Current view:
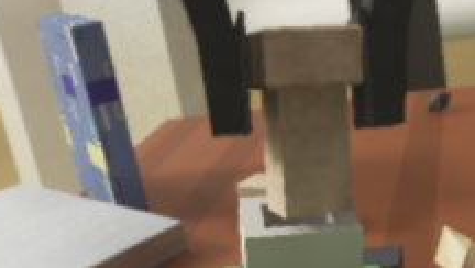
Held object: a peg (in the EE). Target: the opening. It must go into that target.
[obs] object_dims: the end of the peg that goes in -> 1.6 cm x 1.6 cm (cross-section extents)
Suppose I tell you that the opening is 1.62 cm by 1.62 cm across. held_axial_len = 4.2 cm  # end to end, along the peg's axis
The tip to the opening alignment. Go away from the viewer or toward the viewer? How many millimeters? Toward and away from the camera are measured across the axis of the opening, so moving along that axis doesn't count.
away, 3.7 mm

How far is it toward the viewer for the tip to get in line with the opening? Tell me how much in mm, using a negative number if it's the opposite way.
-3.7

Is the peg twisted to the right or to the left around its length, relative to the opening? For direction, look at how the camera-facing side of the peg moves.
right

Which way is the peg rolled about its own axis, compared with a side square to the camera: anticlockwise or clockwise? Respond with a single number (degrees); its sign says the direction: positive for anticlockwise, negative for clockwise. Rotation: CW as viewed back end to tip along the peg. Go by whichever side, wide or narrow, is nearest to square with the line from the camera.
+16

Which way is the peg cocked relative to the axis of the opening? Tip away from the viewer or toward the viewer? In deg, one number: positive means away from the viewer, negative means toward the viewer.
-11

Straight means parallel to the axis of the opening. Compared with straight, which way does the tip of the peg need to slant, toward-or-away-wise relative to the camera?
Away from the camera

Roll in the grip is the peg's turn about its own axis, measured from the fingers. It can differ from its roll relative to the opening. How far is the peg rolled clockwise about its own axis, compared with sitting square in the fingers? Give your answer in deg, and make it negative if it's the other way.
-10
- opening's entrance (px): (297, 212)
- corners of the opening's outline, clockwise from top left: (261, 203), (326, 198), (336, 222), (265, 227)
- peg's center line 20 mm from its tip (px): (304, 124)
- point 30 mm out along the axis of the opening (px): (292, 89)
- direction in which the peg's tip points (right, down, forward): [0.05, 0.99, 0.11]
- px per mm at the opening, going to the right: 4.2
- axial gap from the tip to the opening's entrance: 2.0 mm
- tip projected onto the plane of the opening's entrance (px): (310, 217)
